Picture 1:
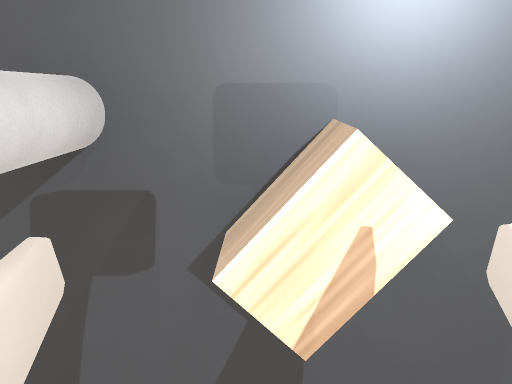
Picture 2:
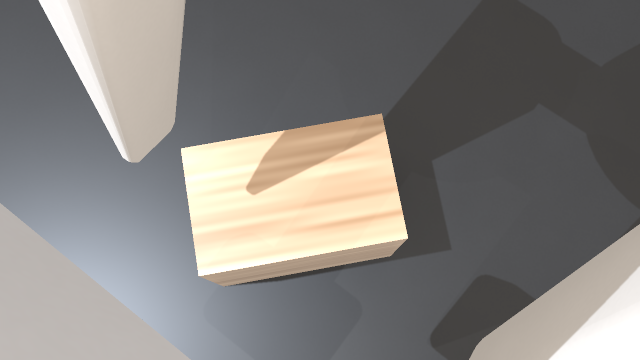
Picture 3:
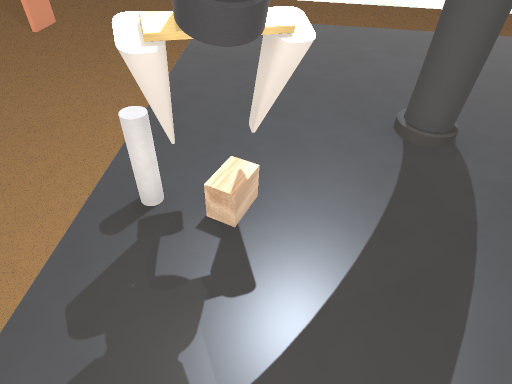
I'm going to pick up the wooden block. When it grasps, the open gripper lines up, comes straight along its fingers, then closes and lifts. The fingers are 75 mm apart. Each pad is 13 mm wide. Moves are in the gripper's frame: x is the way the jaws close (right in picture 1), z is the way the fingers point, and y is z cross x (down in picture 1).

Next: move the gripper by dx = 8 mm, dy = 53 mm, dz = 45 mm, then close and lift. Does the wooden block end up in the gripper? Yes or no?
No

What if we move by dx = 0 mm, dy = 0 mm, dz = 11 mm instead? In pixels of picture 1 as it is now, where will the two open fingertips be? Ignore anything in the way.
(78, 225) and (468, 214)

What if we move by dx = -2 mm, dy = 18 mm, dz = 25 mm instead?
(108, 252) and (424, 244)
